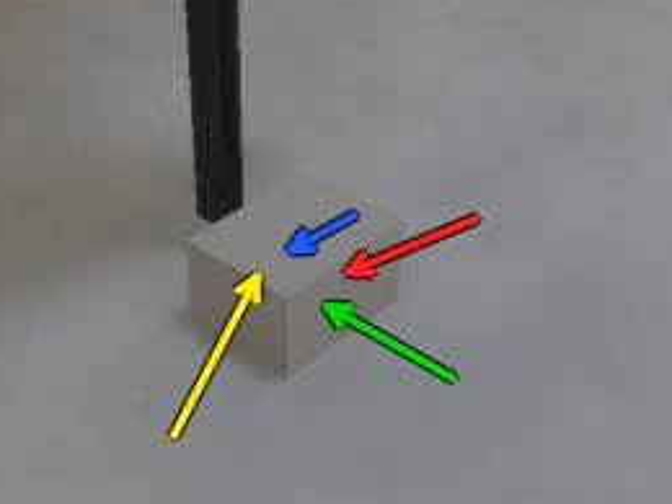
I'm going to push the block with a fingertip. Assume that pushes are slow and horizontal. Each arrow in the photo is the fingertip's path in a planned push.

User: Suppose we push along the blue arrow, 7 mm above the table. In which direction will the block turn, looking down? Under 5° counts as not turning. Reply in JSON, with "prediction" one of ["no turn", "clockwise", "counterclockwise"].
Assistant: {"prediction": "counterclockwise"}
